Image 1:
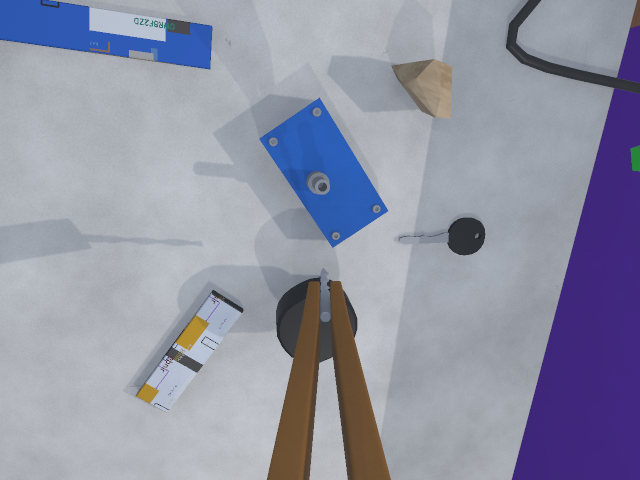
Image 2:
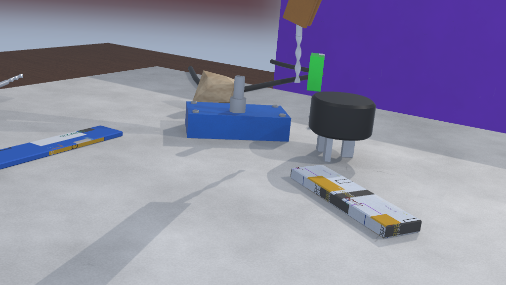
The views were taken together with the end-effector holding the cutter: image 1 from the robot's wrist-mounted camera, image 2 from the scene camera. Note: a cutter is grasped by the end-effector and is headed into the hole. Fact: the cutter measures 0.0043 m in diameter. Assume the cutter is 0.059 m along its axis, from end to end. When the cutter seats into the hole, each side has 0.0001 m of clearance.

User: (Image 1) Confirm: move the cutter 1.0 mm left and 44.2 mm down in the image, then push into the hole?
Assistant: Not yet. That move goes the wrong way. Swing the cutter's rear end 7° right, pivoting on its leading end. Move the cutter 1.0 mm left and 44.2 mm up in the image. Then slide it straight in.
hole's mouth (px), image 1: [322, 187]
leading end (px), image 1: [324, 271]
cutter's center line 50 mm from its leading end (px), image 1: [325, 308]
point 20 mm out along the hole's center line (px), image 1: [328, 192]
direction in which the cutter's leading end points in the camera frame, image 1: [0.01, -0.23, 0.97]
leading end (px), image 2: [297, 82]
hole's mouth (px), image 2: [239, 76]
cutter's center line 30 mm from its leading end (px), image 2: [298, 39]
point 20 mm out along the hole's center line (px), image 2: [242, 49]
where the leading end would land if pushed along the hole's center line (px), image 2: [296, 85]
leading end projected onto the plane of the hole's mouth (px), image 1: [324, 270]

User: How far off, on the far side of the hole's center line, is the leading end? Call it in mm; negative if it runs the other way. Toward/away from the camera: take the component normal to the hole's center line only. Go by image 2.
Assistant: -15.9

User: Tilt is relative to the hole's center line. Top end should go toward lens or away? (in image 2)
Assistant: away

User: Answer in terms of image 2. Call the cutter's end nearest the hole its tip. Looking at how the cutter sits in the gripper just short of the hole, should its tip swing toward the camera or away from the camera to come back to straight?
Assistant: Its tip should swing 6° toward the camera.
